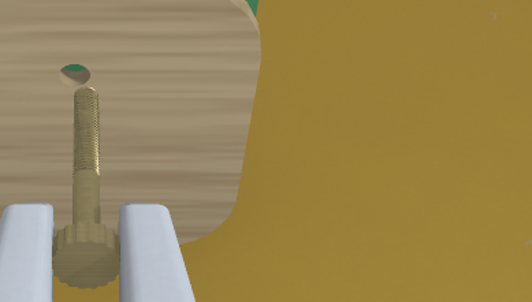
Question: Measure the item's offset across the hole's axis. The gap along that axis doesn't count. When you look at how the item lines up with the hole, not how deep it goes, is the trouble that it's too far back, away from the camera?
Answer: No

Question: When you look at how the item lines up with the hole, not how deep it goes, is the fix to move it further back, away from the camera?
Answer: Yes

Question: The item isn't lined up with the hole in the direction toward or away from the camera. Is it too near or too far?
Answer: Too near

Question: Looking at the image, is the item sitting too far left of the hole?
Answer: No

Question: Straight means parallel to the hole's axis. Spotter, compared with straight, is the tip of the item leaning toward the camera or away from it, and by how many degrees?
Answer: Away from the camera, 8°

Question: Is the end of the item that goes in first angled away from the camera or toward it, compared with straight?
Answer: away
